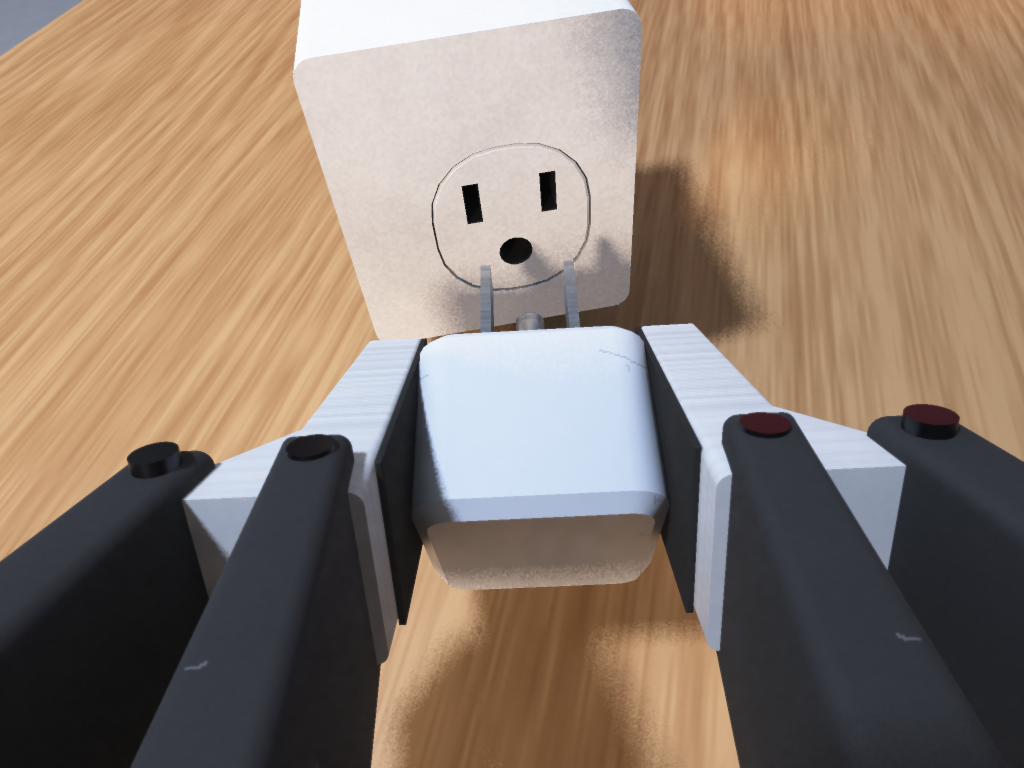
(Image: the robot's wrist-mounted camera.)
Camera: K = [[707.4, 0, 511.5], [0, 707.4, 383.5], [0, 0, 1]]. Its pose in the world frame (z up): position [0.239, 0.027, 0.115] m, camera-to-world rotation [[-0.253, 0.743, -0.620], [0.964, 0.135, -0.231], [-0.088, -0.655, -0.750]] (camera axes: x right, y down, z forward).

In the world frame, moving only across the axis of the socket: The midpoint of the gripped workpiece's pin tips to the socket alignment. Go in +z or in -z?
+z
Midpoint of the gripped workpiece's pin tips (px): x=528, y=296
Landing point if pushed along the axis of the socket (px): x=515, y=245
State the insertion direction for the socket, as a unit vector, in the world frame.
[-0.92, -0.40, 0.00]
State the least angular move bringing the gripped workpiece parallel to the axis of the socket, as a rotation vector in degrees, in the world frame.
[3, -7, 8]
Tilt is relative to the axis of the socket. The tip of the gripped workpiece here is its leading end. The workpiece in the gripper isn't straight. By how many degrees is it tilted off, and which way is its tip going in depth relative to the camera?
7°, tip toward the camera
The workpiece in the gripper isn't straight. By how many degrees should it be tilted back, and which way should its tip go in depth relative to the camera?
7°, tip away from the camera
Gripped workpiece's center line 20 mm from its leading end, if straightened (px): x=552, y=387
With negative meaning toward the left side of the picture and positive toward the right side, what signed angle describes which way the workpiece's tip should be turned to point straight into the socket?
-9°
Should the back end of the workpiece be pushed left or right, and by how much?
Right, 9°
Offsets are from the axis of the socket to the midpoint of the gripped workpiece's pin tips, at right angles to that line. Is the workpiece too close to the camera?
No.
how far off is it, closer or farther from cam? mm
farther, 4.5 mm
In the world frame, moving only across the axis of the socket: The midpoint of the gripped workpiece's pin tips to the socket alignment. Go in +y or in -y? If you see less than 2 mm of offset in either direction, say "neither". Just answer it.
neither
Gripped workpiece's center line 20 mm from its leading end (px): x=534, y=400
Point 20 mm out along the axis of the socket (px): x=533, y=300
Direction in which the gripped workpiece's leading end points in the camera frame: [-0.03, -0.83, 0.55]
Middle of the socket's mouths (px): x=513, y=223
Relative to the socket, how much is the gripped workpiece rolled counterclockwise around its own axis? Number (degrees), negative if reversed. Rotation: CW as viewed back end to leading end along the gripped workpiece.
-1
